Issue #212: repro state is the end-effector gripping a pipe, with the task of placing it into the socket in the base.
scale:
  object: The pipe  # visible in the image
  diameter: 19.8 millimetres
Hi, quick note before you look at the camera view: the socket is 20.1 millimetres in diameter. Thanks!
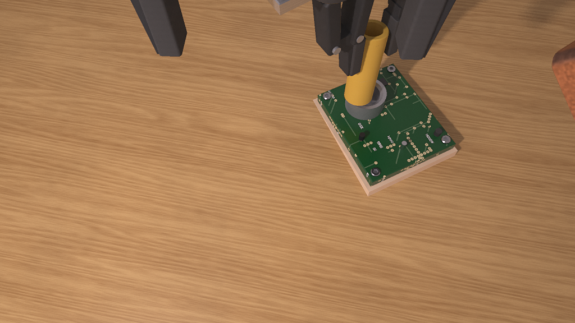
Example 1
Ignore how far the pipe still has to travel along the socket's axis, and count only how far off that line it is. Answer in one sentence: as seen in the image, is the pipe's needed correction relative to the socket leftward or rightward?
Its needed correction is rightward.
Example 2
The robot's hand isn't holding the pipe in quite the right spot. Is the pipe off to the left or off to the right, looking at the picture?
It's off to the left.
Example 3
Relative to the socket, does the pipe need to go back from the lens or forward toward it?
Back from the lens, 5.4 mm.
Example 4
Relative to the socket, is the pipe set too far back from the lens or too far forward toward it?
Too far forward toward the lens, 5.4 mm.
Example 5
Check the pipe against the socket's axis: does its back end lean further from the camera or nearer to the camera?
Further
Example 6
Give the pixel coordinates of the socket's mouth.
(366, 92)
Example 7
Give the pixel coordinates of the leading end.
(358, 95)
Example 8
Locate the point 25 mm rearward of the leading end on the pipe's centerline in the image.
(363, 69)
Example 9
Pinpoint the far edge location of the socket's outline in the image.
(368, 81)
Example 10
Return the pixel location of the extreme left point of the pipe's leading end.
(344, 93)
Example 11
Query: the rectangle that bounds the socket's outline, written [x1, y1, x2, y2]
[352, 81, 380, 104]
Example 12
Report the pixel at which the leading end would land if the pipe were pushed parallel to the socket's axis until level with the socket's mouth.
(357, 97)
